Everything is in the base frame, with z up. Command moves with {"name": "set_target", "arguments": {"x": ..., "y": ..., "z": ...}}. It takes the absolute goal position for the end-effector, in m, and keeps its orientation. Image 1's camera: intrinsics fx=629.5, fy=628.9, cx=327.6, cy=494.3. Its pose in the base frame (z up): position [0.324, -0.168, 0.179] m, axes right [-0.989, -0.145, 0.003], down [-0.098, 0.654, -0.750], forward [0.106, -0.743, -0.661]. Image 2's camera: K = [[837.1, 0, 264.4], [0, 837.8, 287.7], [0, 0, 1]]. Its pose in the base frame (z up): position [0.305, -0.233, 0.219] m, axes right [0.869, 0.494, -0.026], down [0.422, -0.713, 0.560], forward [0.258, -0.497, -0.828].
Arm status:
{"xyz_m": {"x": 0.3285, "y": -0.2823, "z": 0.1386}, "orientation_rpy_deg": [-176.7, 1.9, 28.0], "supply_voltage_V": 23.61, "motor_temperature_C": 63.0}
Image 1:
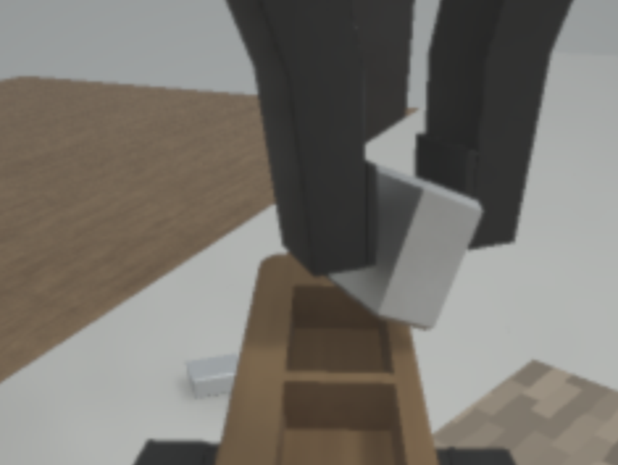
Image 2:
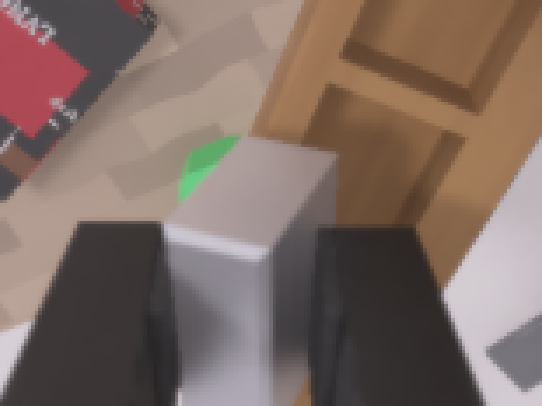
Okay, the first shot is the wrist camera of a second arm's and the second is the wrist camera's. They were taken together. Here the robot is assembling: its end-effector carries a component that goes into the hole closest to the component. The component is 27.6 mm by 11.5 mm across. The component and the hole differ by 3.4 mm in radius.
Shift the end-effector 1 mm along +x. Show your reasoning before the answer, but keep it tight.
Now at {"x": 0.3285, "y": -0.2823, "z": 0.1386}
Move by {"x": 0.0010, "y": 0.0000, "z": 0.0000}
x: 0.3285 + 0.0010 = 0.3295
y: -0.2823 + 0.0000 = -0.2823
z: 0.1386 + 0.0000 = 0.1386
Answer: {"name": "set_target", "arguments": {"x": 0.3295, "y": -0.2823, "z": 0.1386}}

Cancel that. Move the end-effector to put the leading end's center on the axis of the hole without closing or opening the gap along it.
{"name": "set_target", "arguments": {"x": 0.3339, "y": -0.2799, "z": 0.1387}}

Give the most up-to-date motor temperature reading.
63.0 C
